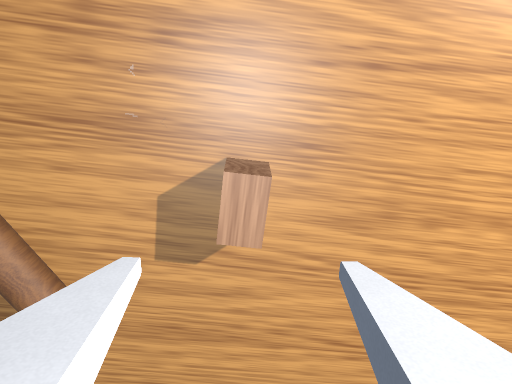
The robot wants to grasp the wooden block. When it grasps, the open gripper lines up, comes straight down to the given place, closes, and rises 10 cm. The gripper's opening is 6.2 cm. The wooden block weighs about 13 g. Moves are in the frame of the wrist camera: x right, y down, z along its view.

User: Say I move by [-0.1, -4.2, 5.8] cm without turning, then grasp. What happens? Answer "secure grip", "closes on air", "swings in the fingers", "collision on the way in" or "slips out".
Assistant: closes on air

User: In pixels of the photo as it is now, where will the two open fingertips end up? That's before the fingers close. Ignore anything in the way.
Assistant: [177, 149] and [310, 153]

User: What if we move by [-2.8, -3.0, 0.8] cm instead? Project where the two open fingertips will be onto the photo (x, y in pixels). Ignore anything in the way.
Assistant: [63, 170] and [251, 175]

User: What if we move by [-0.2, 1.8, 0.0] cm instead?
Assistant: [134, 321] and [333, 324]

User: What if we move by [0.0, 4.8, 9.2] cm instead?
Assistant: [192, 319] and [302, 320]

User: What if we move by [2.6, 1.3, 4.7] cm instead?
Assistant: [234, 273] and [374, 275]

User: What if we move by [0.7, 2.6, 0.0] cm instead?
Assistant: [165, 347] and [363, 350]

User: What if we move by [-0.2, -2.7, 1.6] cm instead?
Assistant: [149, 179] and [325, 184]

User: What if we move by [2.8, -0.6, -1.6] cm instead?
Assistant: [228, 252] and [455, 257]
